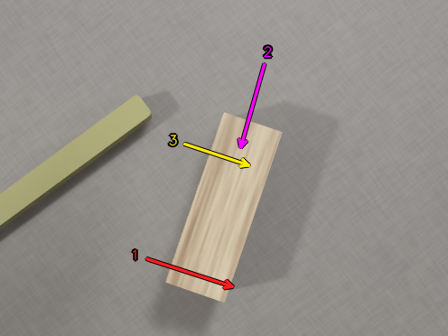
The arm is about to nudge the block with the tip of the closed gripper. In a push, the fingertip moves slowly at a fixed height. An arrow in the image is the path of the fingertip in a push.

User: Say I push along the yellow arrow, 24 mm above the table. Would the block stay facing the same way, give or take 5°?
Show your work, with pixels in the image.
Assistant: The push goes from (184, 143) to (248, 165).
In the image, it goes mostly right.
The center of mass is at (222, 206).
The push's line passes above the center of mass.
Pushing right, above the center of mass, turns it clockwise.
Answer: No
